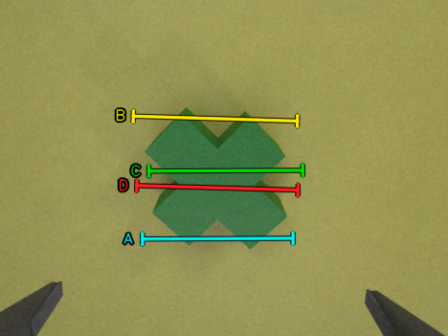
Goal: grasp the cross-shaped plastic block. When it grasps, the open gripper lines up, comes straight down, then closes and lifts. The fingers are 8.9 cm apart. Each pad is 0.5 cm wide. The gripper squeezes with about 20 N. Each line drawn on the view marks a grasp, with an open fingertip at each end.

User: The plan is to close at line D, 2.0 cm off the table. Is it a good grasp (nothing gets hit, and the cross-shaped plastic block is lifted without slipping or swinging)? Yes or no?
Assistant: Yes
